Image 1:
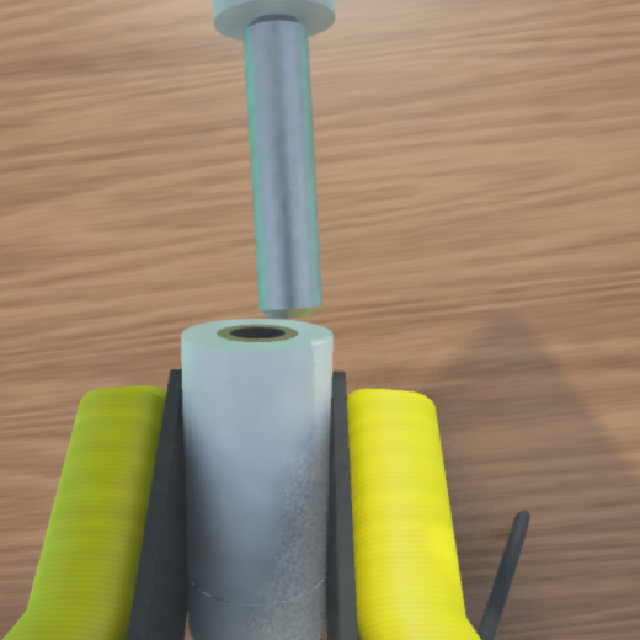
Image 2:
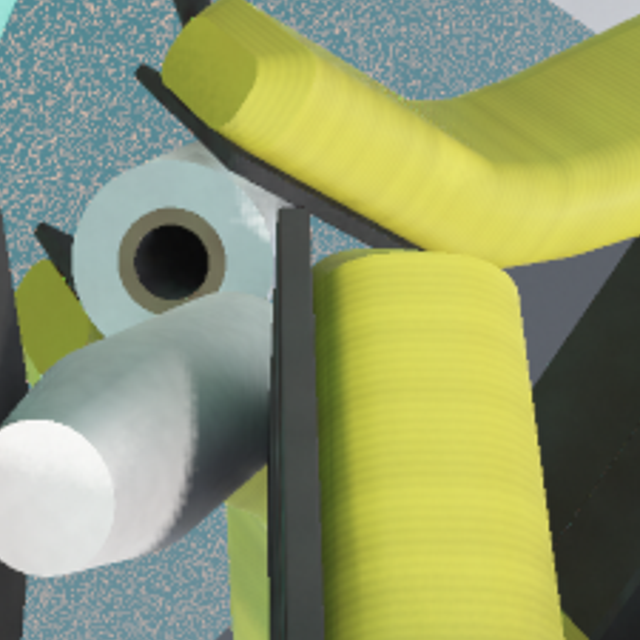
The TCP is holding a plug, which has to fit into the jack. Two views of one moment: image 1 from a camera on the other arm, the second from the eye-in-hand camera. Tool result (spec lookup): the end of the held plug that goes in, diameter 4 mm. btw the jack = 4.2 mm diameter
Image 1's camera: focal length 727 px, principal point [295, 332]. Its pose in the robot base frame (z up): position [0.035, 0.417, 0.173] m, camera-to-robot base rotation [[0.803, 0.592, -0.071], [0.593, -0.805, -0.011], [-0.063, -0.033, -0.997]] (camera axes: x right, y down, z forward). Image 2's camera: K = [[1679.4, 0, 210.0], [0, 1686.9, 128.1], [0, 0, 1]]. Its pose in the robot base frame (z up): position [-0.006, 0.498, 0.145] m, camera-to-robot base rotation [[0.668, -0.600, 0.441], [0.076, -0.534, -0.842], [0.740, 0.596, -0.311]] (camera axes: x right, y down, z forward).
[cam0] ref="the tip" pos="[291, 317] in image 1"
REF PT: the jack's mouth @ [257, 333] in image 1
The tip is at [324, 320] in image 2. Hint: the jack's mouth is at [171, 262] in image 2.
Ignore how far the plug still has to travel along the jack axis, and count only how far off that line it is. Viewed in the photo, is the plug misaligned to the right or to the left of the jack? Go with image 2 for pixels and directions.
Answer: Right
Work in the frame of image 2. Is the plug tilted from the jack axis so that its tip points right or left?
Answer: Right
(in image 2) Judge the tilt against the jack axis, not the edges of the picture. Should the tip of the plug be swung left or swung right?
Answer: It should be swung left.
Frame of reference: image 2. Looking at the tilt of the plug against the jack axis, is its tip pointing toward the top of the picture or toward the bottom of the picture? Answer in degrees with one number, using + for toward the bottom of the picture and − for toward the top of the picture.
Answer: 1
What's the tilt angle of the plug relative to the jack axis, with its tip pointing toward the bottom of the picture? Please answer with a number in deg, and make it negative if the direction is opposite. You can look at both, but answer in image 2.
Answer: 1
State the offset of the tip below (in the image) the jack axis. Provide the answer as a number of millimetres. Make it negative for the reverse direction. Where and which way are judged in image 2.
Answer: 2.5
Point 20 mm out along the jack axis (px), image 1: [257, 51]
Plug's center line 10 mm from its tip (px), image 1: [282, 155]
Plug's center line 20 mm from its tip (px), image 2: [219, 386]
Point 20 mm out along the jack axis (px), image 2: [101, 322]
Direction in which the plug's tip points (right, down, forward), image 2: [0.29, -0.03, 0.96]
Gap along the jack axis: 2.9 mm
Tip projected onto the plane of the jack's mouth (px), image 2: [328, 311]
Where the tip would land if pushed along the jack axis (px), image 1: [291, 362]
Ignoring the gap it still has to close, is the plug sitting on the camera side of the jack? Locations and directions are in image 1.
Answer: Yes
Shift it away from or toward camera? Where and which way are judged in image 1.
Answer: Away
